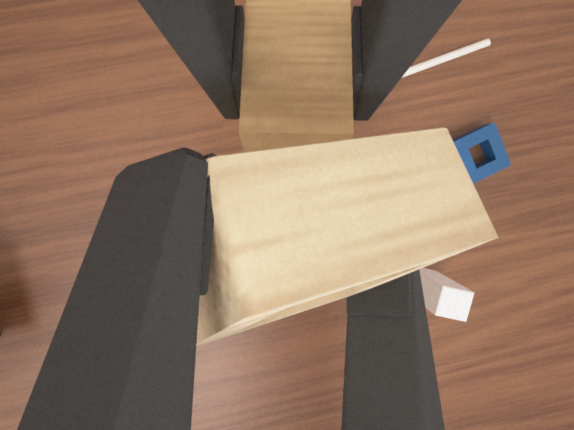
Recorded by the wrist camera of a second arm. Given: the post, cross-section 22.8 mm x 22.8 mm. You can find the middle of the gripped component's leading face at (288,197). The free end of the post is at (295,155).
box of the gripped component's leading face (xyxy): [157, 125, 451, 256]
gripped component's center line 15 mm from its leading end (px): (313,268)
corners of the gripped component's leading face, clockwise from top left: (200,156), (451,125), (331,217), (157,256)
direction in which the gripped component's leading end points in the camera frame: [-0.32, -0.92, 0.24]
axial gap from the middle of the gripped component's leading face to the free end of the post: 12.1 mm
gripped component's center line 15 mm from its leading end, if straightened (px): (287,272)
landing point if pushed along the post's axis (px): (289,142)
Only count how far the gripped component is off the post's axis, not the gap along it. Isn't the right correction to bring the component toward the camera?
No
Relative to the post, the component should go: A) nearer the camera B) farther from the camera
B
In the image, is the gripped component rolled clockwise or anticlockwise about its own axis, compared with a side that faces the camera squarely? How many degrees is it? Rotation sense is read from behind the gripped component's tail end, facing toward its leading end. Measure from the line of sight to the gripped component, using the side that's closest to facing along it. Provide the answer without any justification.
clockwise, 29.2°
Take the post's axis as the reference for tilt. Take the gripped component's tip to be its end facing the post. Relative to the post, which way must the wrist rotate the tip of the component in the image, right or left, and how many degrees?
Right, 19.7 degrees
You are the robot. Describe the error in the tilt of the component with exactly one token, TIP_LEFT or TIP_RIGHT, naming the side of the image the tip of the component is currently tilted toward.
TIP_LEFT
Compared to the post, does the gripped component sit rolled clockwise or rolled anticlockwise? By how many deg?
clockwise, 24.1°
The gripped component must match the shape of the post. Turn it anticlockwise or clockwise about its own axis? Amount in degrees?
anticlockwise, 24.1°
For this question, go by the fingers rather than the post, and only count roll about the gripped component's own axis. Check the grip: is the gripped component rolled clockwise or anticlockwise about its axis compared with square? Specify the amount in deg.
anticlockwise, 30.0°
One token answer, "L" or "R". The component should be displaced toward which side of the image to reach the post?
R
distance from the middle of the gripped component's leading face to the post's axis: 7.0 mm
